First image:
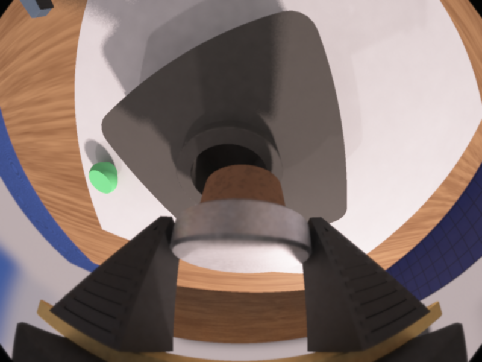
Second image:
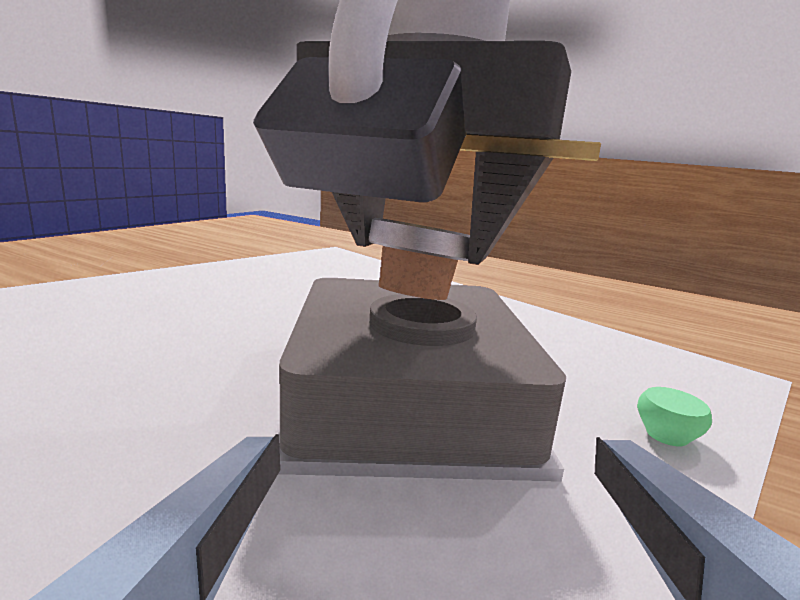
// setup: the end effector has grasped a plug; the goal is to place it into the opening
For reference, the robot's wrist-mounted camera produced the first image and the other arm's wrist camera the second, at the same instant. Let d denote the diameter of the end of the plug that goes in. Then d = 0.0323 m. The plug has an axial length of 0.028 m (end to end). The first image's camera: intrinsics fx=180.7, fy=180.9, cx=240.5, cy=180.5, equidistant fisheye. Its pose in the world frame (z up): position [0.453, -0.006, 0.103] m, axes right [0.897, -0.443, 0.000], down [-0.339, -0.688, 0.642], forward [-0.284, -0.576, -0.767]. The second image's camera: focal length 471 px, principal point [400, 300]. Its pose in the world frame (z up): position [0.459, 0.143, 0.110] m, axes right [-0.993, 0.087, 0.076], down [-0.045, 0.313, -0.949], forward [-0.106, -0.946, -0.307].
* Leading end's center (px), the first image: [243, 191]
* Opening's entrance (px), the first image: [228, 178]
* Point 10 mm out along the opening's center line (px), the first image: [227, 195]
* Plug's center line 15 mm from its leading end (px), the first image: [241, 225]
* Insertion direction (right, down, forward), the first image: [0.00, -0.64, 0.77]
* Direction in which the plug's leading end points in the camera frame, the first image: [0.04, -0.78, 0.62]
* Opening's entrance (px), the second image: [423, 309]
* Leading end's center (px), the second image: [412, 292]
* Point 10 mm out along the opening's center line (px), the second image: [425, 287]
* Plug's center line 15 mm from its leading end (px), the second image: [419, 257]
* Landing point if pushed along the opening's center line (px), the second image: [411, 306]
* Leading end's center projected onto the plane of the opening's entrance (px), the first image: [243, 180]

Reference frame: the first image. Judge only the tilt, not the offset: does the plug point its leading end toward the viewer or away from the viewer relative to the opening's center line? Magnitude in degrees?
Toward, 12°

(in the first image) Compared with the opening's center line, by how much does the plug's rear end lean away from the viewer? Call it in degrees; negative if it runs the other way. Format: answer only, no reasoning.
12

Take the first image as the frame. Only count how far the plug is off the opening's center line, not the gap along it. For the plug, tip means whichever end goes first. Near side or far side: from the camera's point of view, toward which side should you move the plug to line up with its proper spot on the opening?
Near side

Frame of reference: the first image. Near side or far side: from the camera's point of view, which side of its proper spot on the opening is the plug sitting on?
Far side

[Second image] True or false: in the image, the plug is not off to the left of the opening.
False

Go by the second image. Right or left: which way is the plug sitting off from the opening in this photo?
left

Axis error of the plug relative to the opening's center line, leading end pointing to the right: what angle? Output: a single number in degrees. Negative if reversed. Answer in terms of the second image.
-6

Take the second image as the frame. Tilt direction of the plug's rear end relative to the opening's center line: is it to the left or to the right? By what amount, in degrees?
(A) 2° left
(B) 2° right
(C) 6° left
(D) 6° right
D
